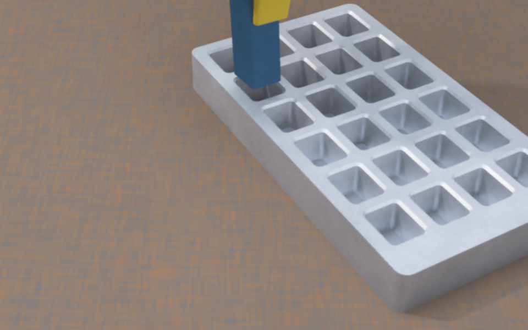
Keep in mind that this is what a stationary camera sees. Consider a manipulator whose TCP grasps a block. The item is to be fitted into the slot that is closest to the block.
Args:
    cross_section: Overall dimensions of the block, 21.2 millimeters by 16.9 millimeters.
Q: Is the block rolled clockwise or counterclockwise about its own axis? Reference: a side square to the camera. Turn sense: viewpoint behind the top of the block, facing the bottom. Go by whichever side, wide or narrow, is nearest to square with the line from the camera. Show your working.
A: Across its bottom, its midline runs from [242, 81] to [271, 72]
Square to the camera, that would run from [240, 77] to [273, 75]
So it's rolled about 28° counterclockwise
So: Counterclockwise
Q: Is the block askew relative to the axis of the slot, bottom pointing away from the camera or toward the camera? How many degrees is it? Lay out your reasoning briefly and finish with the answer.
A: If it were straight, the block would be seen about 56° from end-on
It's seen about 61° from end-on
Its top leans 61 - 56 = 5° away from the camera, so its bottom points toward the camera
So: 5° toward
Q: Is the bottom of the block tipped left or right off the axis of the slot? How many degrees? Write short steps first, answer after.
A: Bottom at [257, 76]
30 mm back along its center line: [254, 23]
If it were straight, that would be at [258, 25]
The difference has a component of 3.4 px left
At about 2.05 px/mm, that's 3.4 / 2.05 = 1.7 mm
Its top leans asin(1.7 / 30) = 3° that way, so its bottom points right
So: 3° right
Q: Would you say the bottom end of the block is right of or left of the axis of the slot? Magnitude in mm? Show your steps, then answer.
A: Bottom at [257, 76], slot at [259, 85]
Gap along the axis ≈ 4.8 mm
Pushed straight in, it lands at [257, 84]
Its miss has a component of 2.1 px left
Scale that way ≈ 1.95 px/mm
Offset = 2.1 / 1.95 = 1.1 mm
So: 1.1 mm left
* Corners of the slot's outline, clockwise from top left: [233, 79], [263, 69], [285, 91], [254, 101]
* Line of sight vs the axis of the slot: 55°
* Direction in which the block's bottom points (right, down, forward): [0.04, 0.81, 0.58]
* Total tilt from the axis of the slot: 6°
